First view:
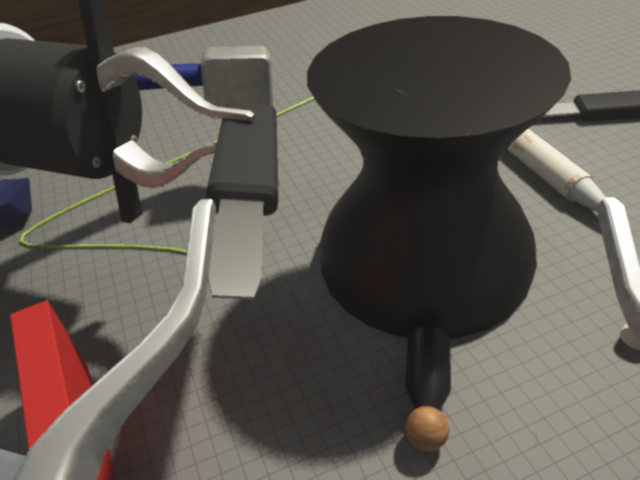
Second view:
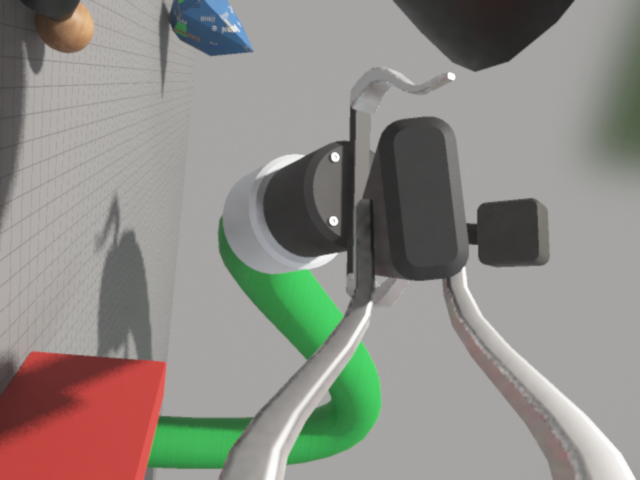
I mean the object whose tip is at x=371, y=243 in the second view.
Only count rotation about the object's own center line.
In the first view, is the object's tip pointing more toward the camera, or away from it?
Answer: toward
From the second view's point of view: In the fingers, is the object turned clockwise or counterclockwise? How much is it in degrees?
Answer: counterclockwise, 6°
